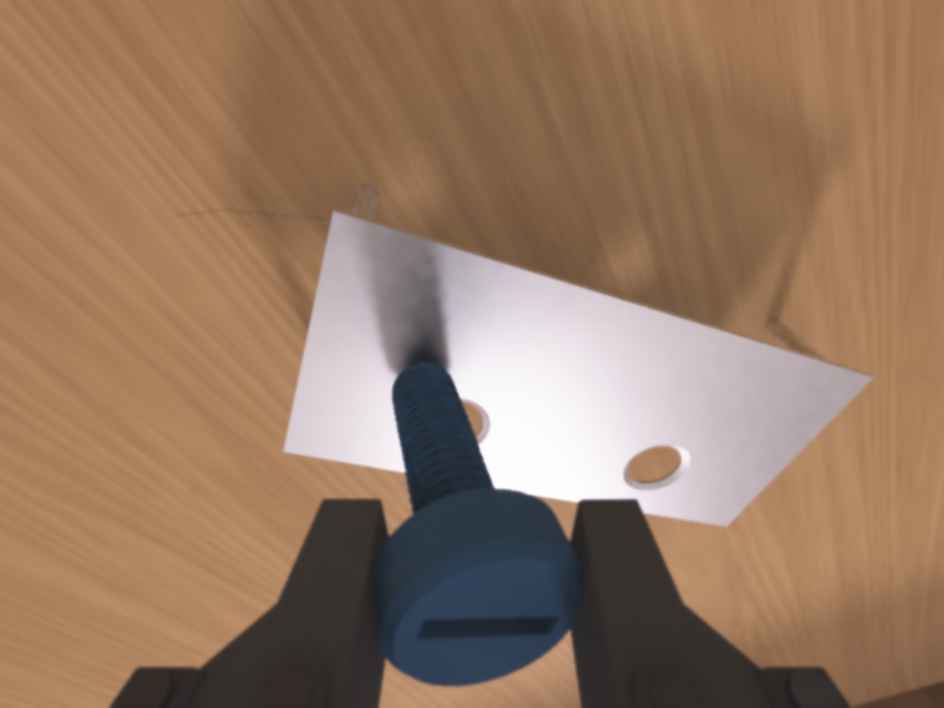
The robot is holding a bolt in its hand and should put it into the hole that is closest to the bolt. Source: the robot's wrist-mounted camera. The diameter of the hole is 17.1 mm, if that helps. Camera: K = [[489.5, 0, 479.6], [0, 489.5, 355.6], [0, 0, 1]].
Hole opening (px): (452, 427)
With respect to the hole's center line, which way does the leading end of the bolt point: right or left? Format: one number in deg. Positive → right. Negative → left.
-9
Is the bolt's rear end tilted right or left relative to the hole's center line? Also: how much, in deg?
Right, 9°
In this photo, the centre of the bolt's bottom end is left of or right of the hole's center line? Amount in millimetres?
Left, 7.2 mm
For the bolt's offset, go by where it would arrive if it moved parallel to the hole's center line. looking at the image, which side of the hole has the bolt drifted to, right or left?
left
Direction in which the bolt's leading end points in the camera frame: [-0.25, -0.47, 0.85]
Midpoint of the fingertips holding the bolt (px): (480, 541)
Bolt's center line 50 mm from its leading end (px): (469, 553)
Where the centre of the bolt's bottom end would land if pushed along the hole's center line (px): (422, 381)
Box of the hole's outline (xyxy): [421, 403, 483, 449]
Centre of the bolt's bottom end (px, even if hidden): (422, 389)
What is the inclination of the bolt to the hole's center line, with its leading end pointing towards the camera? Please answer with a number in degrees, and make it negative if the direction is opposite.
-6
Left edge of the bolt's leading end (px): (393, 393)
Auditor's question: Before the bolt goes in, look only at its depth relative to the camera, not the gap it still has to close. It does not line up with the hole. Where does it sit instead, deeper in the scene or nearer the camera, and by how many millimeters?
Nearer the camera, 16.4 mm
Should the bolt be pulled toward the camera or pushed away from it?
pushed
